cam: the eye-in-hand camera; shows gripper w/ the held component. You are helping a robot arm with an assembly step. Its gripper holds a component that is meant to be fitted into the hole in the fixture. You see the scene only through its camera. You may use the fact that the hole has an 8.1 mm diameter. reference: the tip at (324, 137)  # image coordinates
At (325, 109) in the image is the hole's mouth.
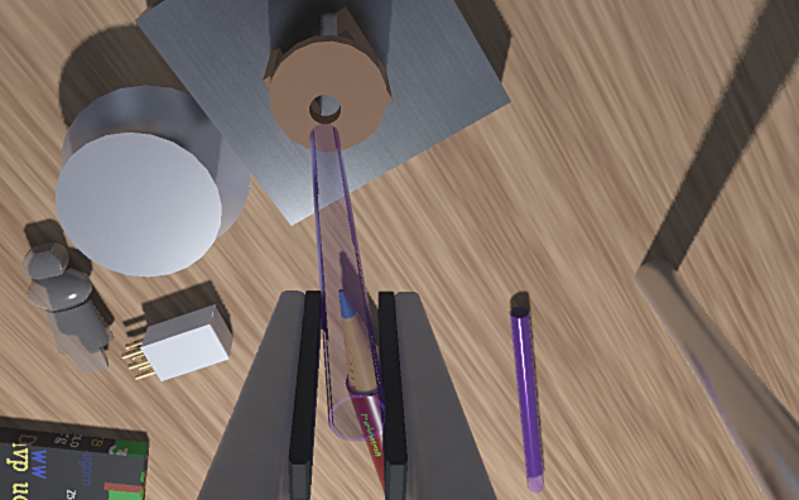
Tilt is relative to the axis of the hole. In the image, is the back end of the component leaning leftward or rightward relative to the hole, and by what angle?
Rightward, 3°
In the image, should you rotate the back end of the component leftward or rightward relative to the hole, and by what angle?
Leftward, 3°
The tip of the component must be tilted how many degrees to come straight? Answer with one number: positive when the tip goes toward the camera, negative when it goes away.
+2°
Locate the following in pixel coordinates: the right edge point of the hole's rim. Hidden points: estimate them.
(341, 110)
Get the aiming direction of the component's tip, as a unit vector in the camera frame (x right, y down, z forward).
[-0.09, -0.36, 0.93]
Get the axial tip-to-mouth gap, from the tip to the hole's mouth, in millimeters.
18.0 mm
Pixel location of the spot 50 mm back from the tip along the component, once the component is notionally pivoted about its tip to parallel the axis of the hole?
(321, 257)
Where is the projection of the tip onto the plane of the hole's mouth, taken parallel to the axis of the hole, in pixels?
(325, 108)
